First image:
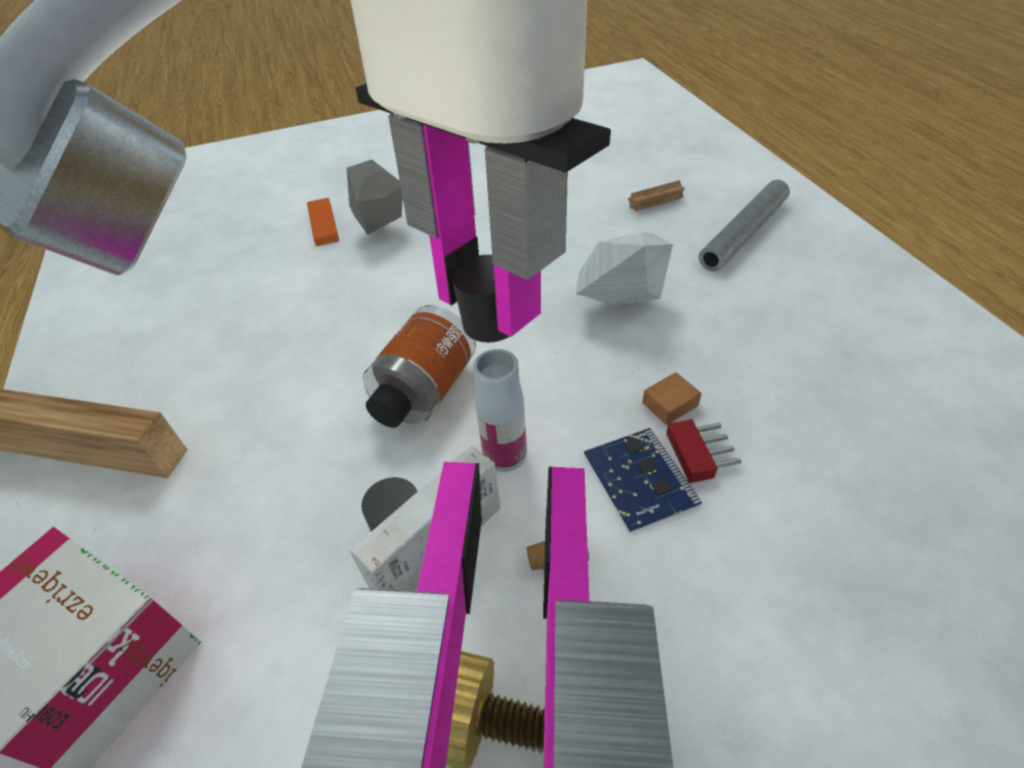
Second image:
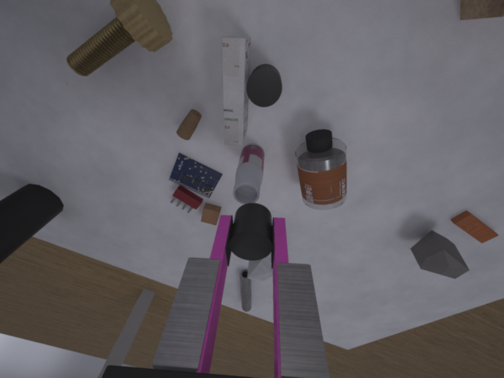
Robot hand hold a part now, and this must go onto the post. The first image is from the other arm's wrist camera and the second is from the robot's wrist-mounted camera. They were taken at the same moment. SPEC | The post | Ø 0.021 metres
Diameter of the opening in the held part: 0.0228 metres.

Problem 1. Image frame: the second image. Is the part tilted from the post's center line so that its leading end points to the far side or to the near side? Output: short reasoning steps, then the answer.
If it were straight, the part would be seen about 44° from end-on
It's seen about 41° from end-on
Its tail end leans 44 - 41 = 3° to the near side, so its leading end points to the far side
=> Far side

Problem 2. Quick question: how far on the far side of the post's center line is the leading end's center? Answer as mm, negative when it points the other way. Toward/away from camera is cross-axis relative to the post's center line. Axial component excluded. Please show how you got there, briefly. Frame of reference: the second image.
The second image: leading end at (253, 217), post at (246, 194)
The first image: leading end at (491, 322), post at (495, 364)
Let g be the gap along the axis, d the offset away from the second image's camera, and s the offset to the right in the second image
s ≈ 7.8 mm
In the second image it looks 15.3 mm out along the axis: 0.62 g + 0.79 d - 0.03 s = 15.3
In the first image it looks 0.3 mm across the axis (right is positive): 0.78 d - 0.62 s = 0.3
Solving: g = 16.7 mm, d = 6.6 mm
=> +6.6
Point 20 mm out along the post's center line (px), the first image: (492, 332)
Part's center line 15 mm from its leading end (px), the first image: (487, 297)
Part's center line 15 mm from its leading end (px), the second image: (252, 232)
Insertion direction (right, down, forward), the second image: [0.08, -0.59, 0.80]
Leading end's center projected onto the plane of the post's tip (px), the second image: (254, 202)
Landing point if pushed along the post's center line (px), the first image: (494, 348)
